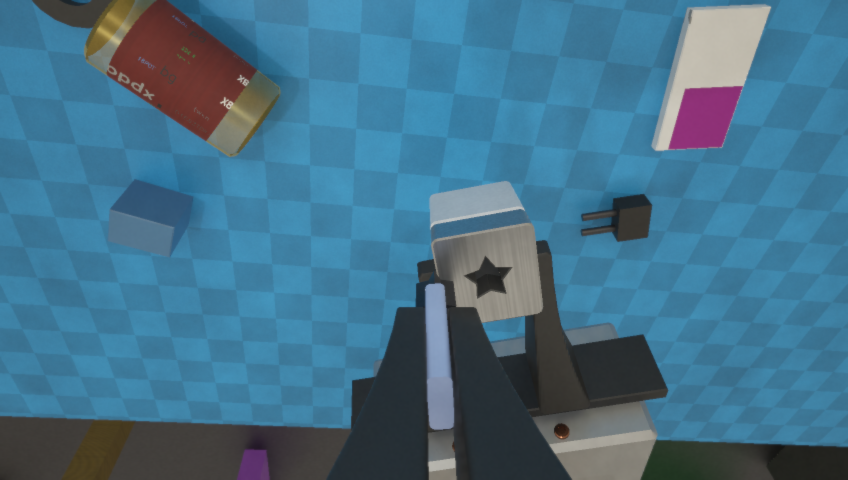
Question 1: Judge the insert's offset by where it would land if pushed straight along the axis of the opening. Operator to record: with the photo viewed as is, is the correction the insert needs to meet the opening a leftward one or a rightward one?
Rightward
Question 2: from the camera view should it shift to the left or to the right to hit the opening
to the right
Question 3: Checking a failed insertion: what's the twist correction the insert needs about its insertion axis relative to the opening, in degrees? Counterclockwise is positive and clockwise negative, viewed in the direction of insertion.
7°
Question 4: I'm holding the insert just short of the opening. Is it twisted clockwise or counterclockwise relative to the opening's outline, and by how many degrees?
Clockwise, 7 degrees.
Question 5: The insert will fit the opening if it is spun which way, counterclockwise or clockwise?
counterclockwise
